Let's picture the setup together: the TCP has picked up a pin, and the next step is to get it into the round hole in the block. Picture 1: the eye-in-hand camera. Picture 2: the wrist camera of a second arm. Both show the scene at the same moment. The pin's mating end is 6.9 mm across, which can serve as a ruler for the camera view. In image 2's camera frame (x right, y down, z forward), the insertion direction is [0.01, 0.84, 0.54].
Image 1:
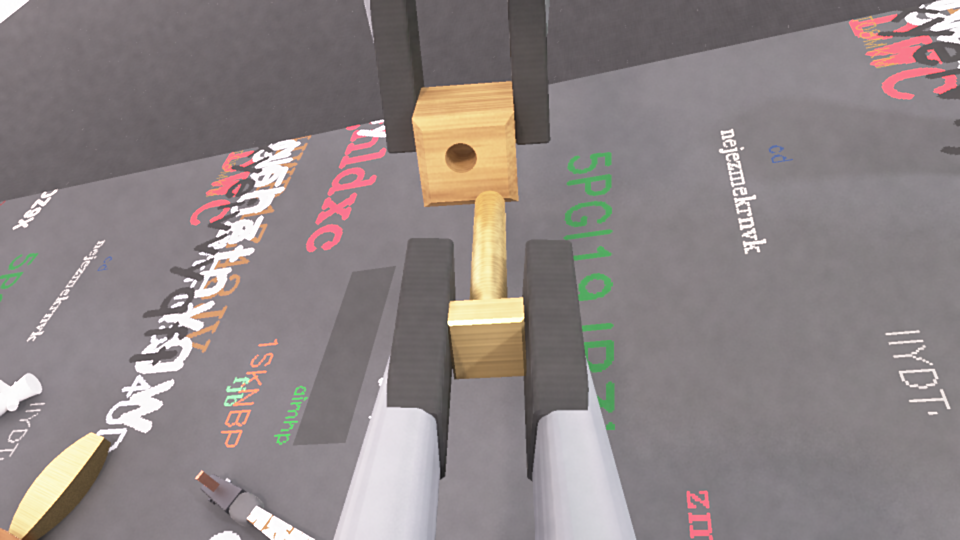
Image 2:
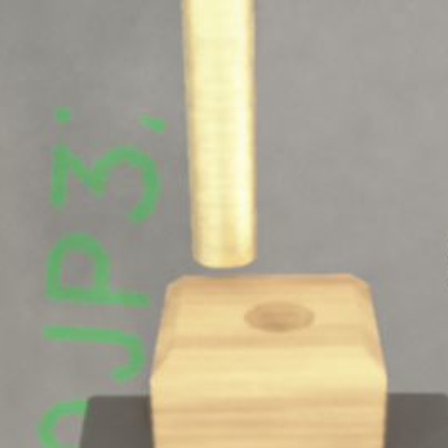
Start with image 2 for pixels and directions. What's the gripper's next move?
Move the pin 5.6 mm right and 11.0 mm to the near side. Then slide it straight in.
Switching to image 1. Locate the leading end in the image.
[489, 204]
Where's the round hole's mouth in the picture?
[460, 158]
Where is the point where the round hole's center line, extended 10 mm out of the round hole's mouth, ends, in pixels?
[458, 176]
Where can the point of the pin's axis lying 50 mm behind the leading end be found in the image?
[487, 340]
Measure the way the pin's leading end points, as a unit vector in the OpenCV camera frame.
[0.02, -0.54, 0.84]
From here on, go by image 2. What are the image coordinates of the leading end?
[224, 254]
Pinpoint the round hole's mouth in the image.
[279, 316]
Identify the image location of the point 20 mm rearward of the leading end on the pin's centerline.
[219, 64]
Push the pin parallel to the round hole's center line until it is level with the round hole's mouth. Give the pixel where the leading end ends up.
[225, 274]
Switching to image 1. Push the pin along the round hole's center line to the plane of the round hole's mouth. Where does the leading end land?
[490, 199]
